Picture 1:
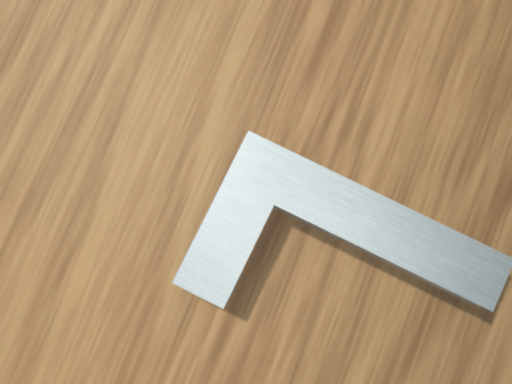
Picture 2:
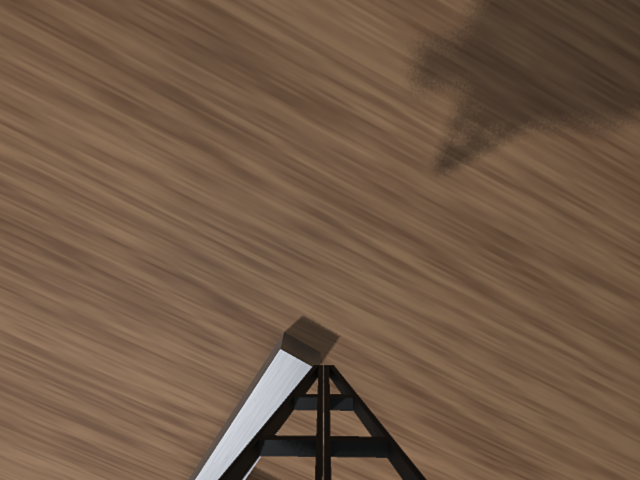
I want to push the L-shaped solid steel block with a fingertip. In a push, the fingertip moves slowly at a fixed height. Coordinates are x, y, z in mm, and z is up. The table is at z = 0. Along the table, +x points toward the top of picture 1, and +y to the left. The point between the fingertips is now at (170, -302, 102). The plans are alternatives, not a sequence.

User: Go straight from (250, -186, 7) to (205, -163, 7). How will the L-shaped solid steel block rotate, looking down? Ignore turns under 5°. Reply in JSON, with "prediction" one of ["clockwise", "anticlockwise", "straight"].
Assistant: {"prediction": "anticlockwise"}

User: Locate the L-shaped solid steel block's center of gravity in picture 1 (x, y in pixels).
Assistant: (323, 226)

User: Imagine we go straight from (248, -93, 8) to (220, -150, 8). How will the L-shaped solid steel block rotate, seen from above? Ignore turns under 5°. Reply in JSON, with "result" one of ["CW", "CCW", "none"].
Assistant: {"result": "none"}

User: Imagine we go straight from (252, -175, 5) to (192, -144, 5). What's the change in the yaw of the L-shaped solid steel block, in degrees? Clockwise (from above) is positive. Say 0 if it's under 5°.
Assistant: -38

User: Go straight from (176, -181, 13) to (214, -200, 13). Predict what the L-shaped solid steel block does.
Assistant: It slides, and turns counterclockwise by about 20° (seen from above).

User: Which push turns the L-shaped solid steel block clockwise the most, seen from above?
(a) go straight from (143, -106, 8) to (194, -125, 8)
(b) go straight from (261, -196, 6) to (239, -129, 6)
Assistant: (a)

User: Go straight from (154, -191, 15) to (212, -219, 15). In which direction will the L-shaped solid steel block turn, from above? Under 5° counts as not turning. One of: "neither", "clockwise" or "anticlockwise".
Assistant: anticlockwise

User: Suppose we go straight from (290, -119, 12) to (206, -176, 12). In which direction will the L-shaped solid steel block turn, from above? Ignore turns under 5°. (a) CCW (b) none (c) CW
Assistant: a
